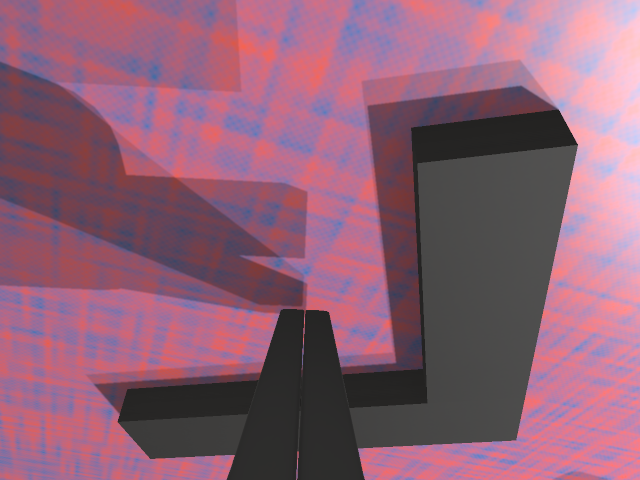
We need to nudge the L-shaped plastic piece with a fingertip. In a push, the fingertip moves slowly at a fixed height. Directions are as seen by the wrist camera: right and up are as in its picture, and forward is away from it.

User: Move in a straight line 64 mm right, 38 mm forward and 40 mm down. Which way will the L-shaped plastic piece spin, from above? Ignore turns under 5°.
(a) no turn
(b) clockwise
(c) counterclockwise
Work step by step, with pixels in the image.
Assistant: The push goes from (304, 322) to (509, 429).
In the image, it goes mostly right.
The center of mass is at (374, 371).
The push's line passes above the center of mass.
Pushing right, above the center of mass, turns it clockwise.
Answer: b

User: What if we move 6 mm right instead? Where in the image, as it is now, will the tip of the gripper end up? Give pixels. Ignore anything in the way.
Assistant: (327, 322)
